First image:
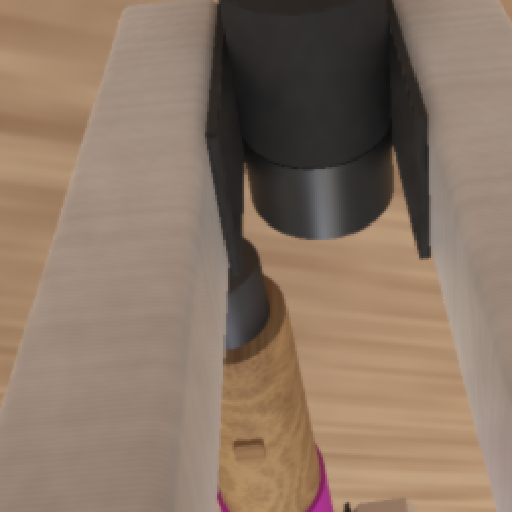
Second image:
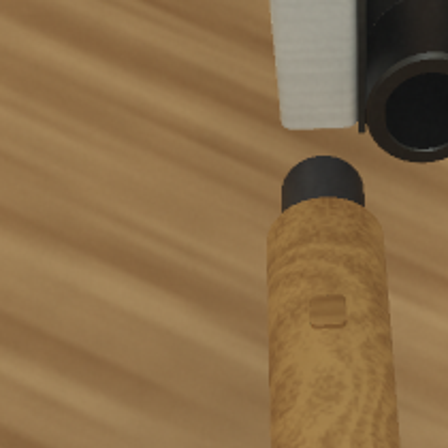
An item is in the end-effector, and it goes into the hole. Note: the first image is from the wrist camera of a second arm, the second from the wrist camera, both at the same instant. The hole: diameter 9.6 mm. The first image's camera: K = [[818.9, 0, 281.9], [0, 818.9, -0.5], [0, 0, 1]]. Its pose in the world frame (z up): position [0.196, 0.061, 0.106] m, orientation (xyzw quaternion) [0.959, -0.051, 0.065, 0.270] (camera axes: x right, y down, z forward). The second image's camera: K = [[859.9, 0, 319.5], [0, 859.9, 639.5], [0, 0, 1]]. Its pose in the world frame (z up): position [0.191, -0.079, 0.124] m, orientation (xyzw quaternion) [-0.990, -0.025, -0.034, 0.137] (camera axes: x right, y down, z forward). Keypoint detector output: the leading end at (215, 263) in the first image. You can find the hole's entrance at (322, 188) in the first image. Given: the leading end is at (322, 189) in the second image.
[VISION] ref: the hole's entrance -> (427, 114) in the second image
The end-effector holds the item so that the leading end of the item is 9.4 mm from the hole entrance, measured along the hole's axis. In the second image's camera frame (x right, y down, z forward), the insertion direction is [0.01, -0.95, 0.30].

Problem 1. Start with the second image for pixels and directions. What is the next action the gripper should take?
Tilt the item's rear end 3° to the left, pivoting on its leading end. Shift the item 11.7 mm to the right. Then guide it straight in.
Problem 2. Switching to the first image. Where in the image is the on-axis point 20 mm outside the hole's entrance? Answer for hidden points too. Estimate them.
(336, 325)
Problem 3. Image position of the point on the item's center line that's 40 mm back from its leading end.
(273, 489)
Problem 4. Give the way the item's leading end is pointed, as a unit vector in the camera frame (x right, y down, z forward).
[-0.14, -0.87, -0.48]
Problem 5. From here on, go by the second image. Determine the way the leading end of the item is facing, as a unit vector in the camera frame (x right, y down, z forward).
[-0.04, -0.94, 0.33]
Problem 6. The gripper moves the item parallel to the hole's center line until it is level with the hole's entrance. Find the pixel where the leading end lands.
(322, 122)
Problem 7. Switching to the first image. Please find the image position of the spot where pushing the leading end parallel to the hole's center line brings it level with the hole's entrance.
(202, 195)
